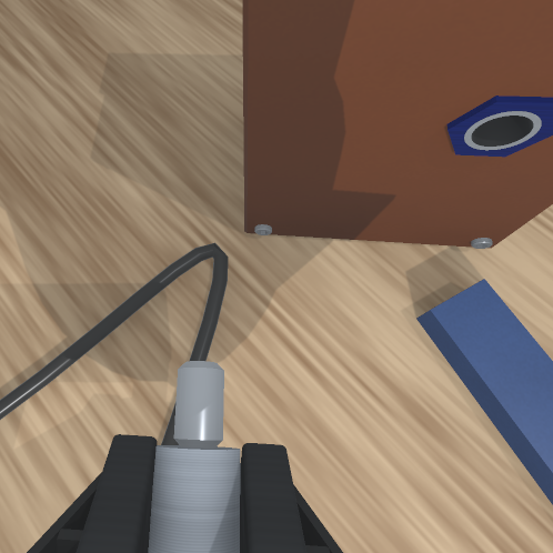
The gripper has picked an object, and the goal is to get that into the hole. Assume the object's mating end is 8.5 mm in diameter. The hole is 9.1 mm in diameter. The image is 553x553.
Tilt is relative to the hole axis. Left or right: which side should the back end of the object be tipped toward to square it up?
Left
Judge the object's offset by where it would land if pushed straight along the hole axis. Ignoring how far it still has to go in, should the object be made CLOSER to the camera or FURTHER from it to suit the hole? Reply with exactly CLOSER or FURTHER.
CLOSER
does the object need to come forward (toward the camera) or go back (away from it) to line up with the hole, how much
forward, 5.3 mm
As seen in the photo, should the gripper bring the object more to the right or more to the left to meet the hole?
It should bring it more to the right.
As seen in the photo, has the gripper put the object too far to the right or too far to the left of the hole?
It has put it too far to the left.
